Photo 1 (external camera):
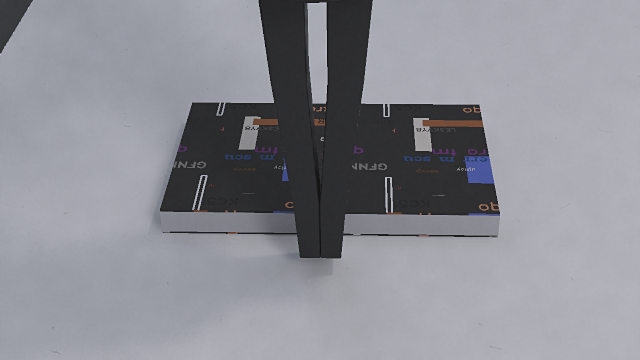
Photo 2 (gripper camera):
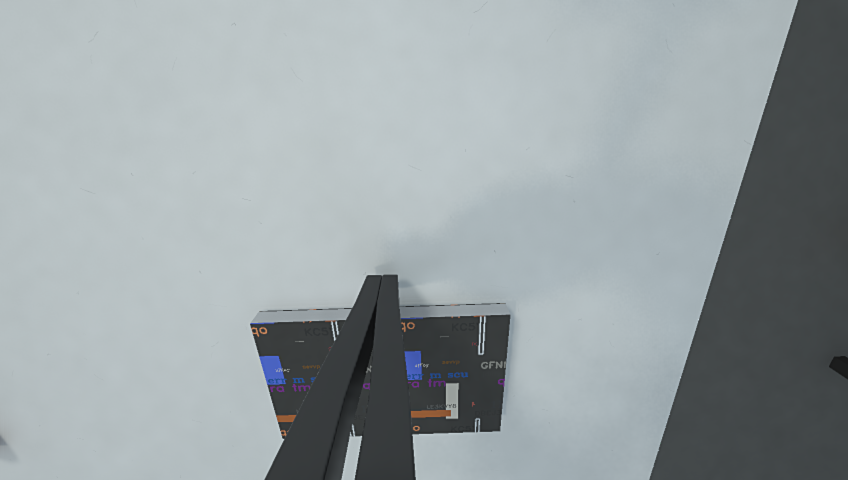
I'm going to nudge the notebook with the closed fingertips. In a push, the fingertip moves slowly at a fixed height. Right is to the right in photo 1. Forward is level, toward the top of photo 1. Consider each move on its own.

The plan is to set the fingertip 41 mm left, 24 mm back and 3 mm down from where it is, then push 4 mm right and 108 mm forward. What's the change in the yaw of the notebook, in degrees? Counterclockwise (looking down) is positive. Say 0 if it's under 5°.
-34

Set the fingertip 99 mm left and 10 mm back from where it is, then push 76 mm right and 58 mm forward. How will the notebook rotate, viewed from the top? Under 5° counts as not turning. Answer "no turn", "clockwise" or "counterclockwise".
clockwise

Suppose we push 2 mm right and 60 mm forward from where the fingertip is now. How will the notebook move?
It slides along with almost no turn.
